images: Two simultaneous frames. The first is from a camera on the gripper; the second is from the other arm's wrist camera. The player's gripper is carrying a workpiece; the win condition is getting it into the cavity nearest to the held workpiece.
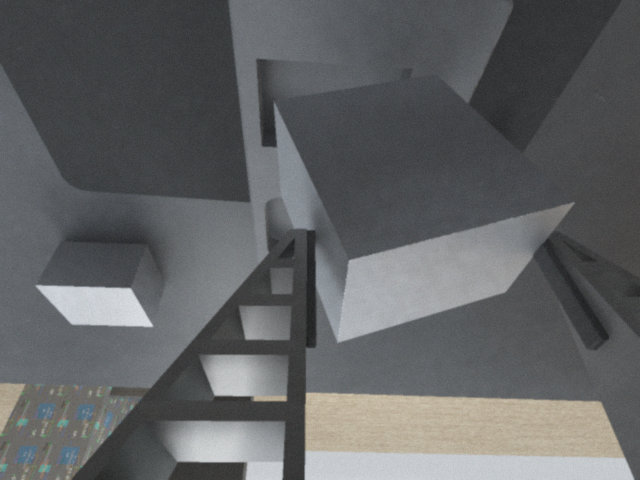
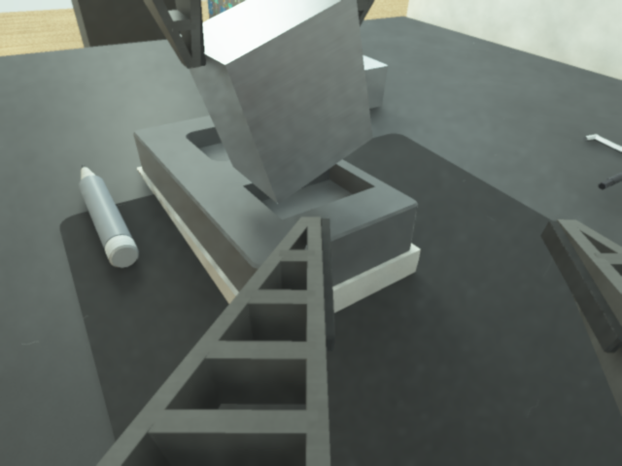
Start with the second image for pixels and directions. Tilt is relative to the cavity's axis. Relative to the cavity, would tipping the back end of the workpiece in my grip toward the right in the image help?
Yes
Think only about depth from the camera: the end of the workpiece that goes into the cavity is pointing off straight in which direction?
Away from the camera
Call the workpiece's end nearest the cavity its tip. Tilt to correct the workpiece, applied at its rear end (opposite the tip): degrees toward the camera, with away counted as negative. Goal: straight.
-14°
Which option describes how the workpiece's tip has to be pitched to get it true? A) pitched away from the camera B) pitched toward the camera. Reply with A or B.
B
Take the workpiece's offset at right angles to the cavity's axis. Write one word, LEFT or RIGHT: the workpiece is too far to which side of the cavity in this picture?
LEFT
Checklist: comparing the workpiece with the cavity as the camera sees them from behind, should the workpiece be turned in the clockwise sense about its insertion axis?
Yes
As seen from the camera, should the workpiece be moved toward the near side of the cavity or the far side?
far
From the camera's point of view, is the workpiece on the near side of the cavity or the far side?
The near side.
